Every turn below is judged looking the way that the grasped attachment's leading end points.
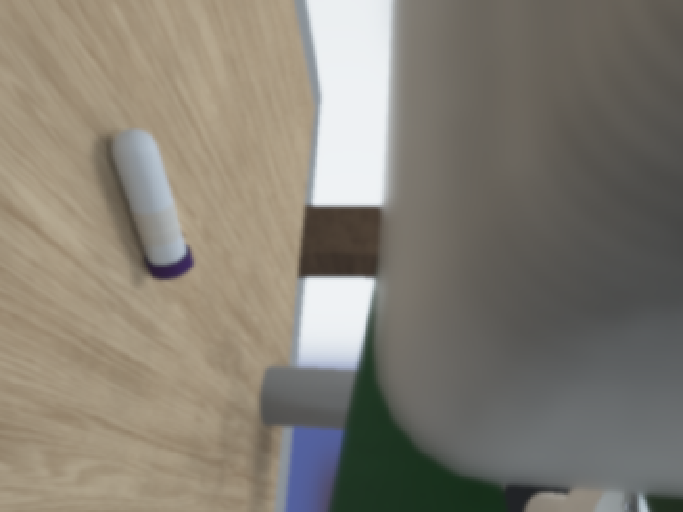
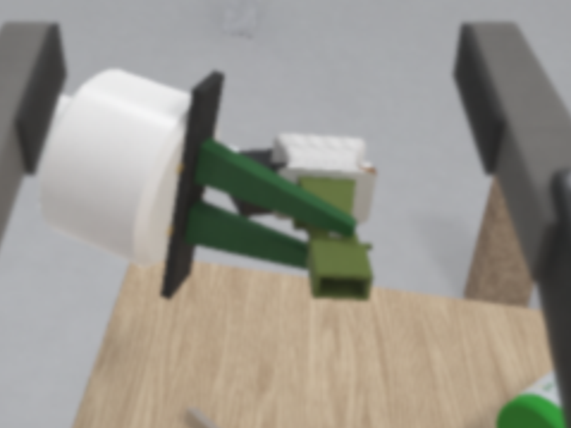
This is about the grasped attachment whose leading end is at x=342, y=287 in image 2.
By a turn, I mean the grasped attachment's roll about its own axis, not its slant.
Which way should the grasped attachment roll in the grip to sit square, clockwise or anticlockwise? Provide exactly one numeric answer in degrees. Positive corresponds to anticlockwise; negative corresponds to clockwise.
3.8
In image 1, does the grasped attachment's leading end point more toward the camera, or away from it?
Away
